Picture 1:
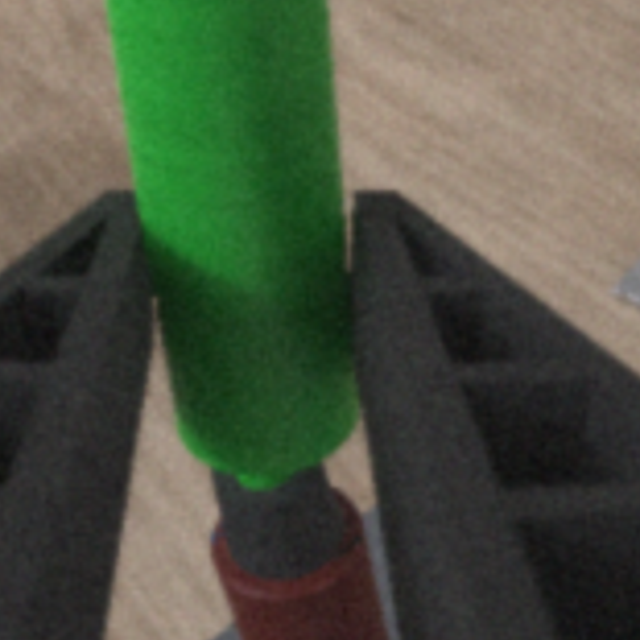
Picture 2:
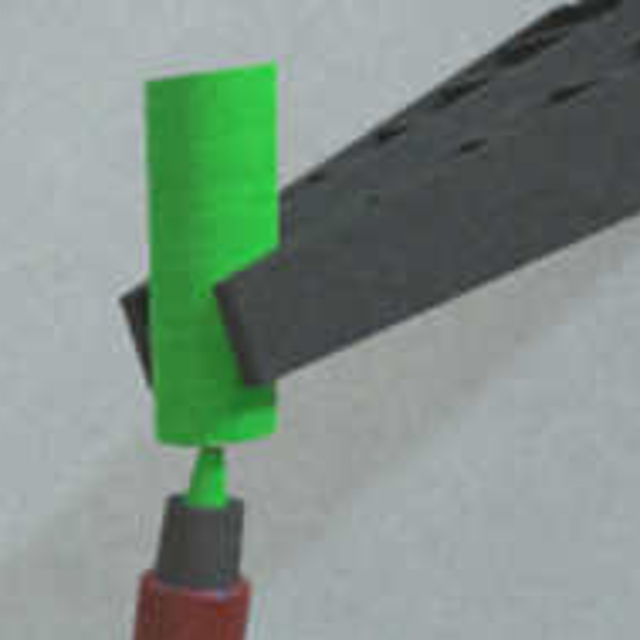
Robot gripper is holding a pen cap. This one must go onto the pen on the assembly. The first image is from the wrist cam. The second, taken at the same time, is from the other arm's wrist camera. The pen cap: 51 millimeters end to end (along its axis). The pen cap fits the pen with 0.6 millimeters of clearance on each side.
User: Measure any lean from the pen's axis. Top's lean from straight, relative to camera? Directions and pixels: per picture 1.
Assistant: 5° away from the camera.

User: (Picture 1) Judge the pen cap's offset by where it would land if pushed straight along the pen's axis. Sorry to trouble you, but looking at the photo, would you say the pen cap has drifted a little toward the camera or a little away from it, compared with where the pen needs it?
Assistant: toward

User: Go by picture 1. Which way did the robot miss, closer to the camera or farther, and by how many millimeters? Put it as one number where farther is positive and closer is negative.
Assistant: -2.3 mm

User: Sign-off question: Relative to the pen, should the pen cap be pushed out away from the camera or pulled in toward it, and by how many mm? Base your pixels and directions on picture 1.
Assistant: Out away from the camera, 2.3 mm

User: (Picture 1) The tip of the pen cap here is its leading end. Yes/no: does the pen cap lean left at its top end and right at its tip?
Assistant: no

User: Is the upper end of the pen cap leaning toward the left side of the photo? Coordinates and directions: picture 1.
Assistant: No

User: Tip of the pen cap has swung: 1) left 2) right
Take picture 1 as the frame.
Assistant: 1

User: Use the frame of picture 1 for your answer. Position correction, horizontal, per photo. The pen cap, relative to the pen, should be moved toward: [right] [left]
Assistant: Left

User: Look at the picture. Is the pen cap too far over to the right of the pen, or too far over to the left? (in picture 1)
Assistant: right
